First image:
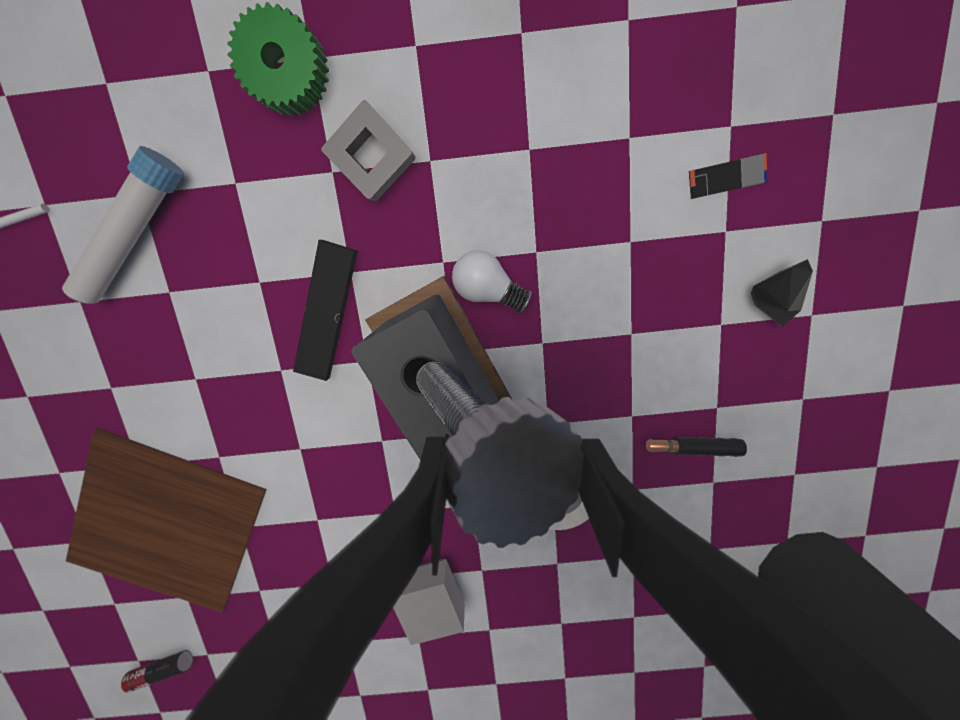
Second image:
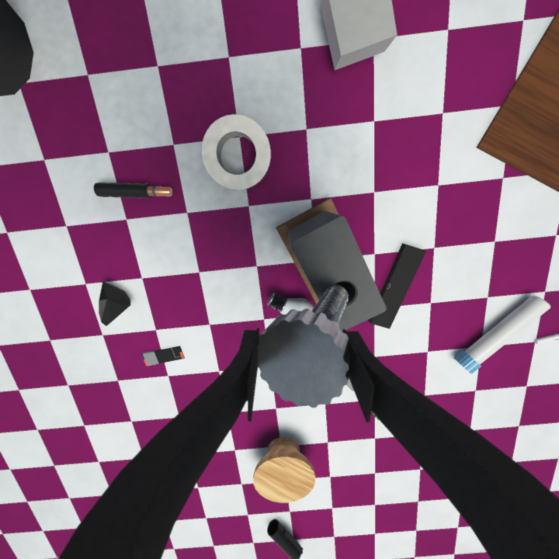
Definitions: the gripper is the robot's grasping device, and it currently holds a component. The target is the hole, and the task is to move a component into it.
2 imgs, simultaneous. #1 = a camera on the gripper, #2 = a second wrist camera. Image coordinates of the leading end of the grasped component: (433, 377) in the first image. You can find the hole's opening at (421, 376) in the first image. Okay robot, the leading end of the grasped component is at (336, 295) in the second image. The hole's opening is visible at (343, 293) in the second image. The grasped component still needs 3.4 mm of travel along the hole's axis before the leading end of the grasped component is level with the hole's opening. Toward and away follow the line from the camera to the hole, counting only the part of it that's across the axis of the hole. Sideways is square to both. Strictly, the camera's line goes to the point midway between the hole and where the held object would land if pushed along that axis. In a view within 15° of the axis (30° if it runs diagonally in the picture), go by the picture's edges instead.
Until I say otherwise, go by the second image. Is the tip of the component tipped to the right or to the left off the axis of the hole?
right

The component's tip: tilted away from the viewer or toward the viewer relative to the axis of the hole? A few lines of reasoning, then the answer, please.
Tip at (336, 295)
50 mm back along its center line: (320, 325)
If it were straight, that would be at (357, 331)
The difference has a component of 19.2 px toward the viewer
At about 1.77 px/mm, that's 19.2 / 1.77 = 10.8 mm
Its back end leans asin(10.8 / 50) = 12° that way, so its tip points away from the viewer
Answer: away

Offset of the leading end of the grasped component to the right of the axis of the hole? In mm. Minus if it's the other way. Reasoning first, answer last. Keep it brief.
Tip at (336, 295), hole at (343, 293)
Gap along the axis ≈ 3.4 mm
Pushed straight in, it lands at (335, 294)
Its miss has a component of 7.0 px to the left
Scale that way ≈ 1.47 px/mm
Offset = 7.0 / 1.47 = 4.8 mm
Answer: -4.8
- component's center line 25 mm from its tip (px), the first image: (450, 397)
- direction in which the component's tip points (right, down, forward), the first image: [-0.37, -0.27, 0.89]
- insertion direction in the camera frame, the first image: [0.00, -0.26, 0.96]
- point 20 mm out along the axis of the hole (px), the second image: (351, 304)
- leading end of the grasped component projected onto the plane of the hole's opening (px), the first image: (433, 375)
